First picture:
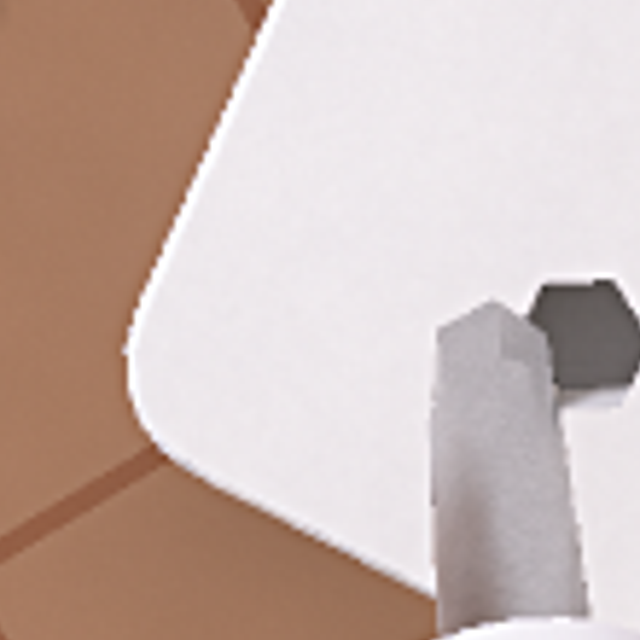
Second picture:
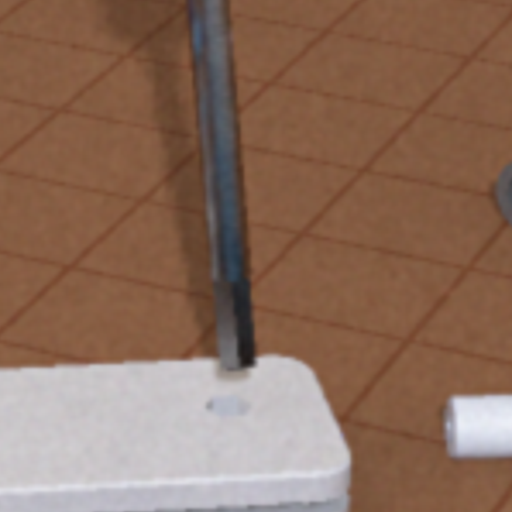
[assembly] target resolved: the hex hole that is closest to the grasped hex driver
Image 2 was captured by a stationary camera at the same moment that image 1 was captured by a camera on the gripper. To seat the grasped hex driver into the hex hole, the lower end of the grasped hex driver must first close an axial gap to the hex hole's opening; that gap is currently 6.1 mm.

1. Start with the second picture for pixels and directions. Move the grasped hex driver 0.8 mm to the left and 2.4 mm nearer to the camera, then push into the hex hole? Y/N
No. That move goes the wrong way. Swing the grasped hex driver's back end 7° to the right and 8° nearer to the camera, pivoting on its tip. Turn it 22° clockwise, as seen from its back end. Shift the grasped hex driver 0.8 mm to the left and 2.4 mm further from the camera. Then slide it straight in.
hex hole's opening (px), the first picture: (580, 346)
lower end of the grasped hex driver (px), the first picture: (488, 361)
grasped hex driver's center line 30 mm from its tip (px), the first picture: (509, 576)
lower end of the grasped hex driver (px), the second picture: (238, 365)
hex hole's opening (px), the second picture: (228, 406)
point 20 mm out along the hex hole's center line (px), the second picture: (235, 235)
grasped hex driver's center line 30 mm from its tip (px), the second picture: (215, 88)
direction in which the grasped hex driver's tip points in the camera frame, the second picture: [0.10, 0.95, 0.29]
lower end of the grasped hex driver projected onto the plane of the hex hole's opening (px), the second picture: (236, 417)
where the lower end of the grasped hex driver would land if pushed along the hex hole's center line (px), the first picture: (515, 322)

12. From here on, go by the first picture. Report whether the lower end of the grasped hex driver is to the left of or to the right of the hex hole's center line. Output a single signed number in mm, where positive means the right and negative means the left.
-2.4

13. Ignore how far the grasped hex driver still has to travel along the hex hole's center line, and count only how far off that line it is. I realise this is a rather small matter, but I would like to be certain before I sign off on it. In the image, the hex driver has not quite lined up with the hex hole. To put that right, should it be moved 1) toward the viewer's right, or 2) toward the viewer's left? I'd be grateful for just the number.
1

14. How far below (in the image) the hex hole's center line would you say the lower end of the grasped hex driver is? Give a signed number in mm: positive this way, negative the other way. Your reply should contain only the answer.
-0.7

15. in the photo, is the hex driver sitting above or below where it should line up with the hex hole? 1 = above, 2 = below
1
